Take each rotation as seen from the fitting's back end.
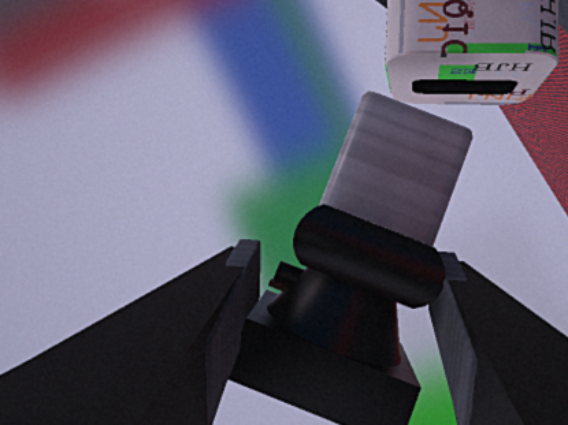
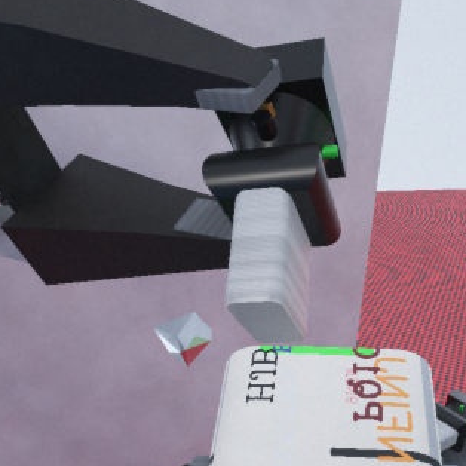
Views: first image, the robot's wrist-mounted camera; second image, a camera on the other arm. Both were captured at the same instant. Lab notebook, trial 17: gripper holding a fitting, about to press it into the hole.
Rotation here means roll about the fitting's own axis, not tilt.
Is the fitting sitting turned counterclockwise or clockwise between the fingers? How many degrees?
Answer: 2° clockwise
